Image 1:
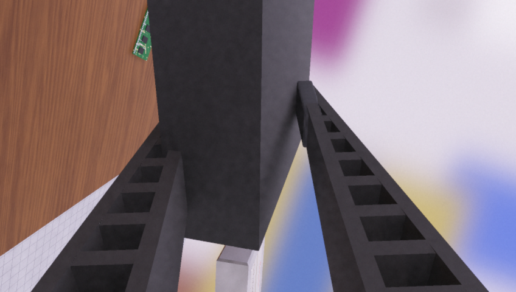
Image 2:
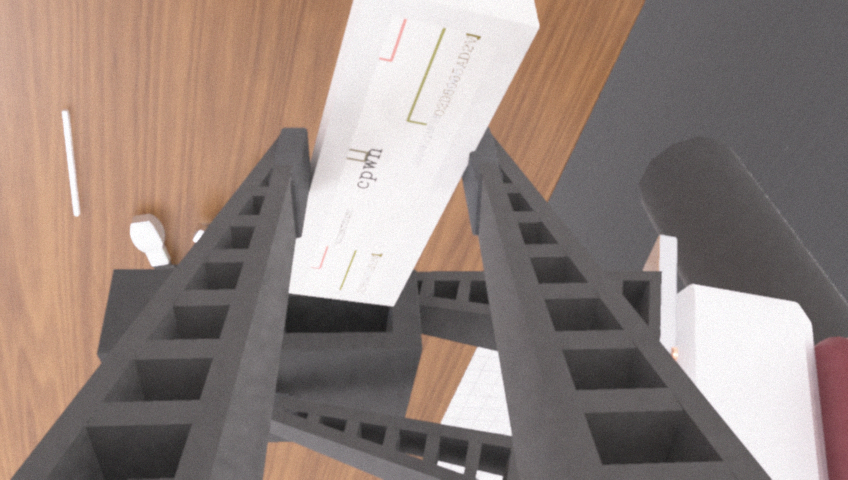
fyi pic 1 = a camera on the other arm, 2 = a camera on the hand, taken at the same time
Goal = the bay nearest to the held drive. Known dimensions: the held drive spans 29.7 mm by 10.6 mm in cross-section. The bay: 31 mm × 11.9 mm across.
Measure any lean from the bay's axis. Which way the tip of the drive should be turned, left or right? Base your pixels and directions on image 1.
It should be turned to the left.
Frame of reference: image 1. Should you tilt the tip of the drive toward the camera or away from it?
toward
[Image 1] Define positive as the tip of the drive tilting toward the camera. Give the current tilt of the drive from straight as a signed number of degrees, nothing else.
-10
